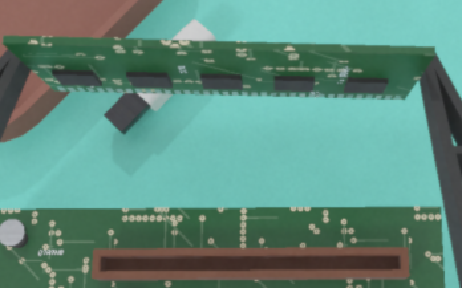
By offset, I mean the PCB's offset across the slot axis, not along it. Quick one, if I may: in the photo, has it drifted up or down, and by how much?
Up, 32 mm
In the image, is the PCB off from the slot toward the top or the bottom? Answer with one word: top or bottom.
top
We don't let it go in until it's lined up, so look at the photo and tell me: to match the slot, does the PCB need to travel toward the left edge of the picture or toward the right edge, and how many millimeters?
Toward the right edge, 1 mm
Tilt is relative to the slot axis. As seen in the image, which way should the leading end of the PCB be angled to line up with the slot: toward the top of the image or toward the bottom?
bottom
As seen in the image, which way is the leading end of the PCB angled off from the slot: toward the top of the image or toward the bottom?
top
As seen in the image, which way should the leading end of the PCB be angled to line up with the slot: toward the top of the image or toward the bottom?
bottom
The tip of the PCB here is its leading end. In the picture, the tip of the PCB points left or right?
left
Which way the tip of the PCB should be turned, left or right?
It should be turned to the right.
